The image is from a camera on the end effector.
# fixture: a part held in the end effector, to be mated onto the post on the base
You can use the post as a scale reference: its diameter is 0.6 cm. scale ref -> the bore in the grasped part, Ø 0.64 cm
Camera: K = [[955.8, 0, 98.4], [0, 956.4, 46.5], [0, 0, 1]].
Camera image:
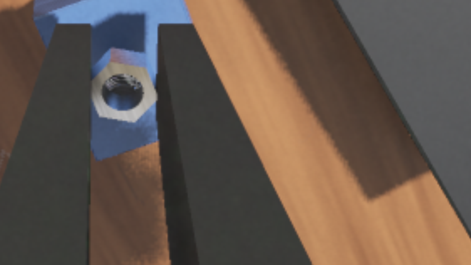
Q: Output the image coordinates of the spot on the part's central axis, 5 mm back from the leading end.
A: (122, 92)

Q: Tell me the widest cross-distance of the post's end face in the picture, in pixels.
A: 36 px

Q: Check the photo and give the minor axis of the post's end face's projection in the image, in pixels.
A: 31 px

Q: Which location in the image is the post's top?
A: (122, 100)

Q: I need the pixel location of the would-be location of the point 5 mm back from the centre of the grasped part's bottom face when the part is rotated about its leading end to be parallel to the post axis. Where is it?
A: (124, 92)

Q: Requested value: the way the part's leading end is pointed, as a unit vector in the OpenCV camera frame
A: [0.05, -0.44, 0.90]

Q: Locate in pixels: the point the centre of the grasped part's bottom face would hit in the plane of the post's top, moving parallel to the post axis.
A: (123, 75)

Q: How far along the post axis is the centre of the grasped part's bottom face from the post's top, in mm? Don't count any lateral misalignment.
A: 0.5 mm

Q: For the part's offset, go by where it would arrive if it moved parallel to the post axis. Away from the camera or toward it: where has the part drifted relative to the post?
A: Toward it

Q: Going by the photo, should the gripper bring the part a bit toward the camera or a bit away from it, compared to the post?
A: A bit away from the camera, 4.5 mm.

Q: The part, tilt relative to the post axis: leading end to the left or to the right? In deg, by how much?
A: right, 3.7°

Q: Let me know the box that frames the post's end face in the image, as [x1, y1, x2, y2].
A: [104, 84, 140, 116]

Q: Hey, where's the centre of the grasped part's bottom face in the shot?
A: (123, 76)

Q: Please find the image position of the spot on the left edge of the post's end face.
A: (104, 101)
